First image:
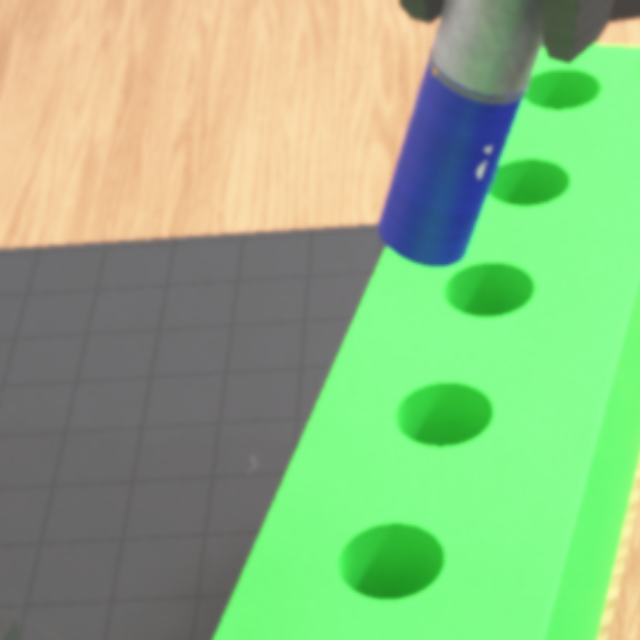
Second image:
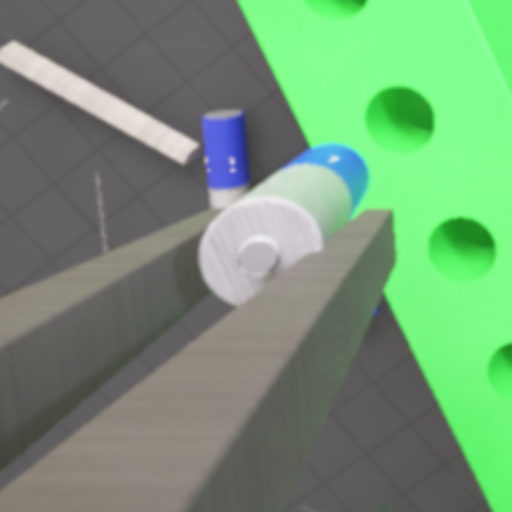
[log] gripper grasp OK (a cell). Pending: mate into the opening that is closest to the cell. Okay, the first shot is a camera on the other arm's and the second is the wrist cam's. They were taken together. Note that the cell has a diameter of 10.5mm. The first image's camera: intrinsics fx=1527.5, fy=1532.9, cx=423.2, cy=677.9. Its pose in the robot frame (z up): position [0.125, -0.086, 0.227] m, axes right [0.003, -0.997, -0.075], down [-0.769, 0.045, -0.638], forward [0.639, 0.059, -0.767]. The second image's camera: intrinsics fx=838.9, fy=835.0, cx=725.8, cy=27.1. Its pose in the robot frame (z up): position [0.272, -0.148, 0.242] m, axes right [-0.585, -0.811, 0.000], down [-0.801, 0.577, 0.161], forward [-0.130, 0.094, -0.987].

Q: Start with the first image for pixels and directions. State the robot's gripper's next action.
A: Tilt the cell's tail end 20° left and 4° farther from the camera, pivoting on its tip. Move the cell 0.0009 m right and 0.0012 m farther from the camera. Then guide it straight in.
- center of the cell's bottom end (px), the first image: [422, 239]
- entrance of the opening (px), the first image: [444, 413]
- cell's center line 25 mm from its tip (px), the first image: [489, 37]
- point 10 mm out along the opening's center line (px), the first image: [439, 350]
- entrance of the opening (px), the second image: [400, 120]
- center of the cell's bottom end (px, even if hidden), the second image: [331, 179]
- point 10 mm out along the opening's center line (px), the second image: [376, 136]
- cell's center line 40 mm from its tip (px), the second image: [270, 243]
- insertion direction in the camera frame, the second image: [0.00, -0.16, 0.99]
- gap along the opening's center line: 0.0265 m
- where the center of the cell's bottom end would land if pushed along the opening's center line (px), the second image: [401, 128]
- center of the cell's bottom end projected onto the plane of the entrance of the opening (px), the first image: [438, 420]
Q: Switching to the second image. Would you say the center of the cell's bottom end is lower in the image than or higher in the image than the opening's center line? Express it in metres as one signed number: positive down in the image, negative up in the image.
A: 0.0015
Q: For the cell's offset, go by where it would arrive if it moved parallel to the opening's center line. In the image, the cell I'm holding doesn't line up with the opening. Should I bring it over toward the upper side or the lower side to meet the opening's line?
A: upper
